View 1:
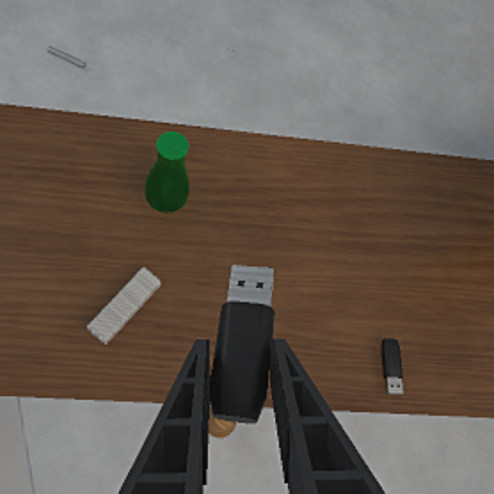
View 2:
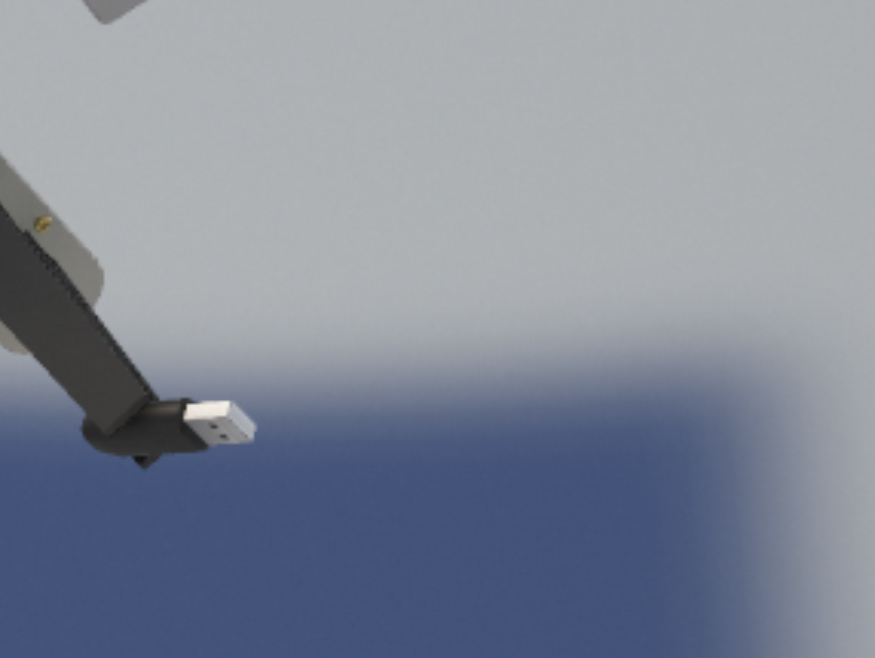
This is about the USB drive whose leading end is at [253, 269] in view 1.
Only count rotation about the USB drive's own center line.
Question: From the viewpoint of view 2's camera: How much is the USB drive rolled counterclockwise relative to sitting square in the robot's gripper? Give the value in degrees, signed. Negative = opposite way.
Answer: -5
